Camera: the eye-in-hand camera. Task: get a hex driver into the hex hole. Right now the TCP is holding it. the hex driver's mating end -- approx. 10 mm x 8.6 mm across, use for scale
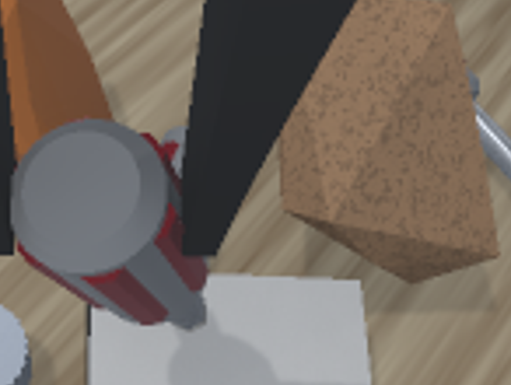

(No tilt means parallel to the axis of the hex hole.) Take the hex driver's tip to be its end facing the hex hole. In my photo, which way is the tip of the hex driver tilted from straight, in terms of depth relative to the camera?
Away from the camera
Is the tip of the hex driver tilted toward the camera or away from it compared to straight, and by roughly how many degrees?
Away from the camera, 18°
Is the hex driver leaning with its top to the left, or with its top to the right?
Top to the left
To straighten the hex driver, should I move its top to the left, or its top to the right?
Top to the right
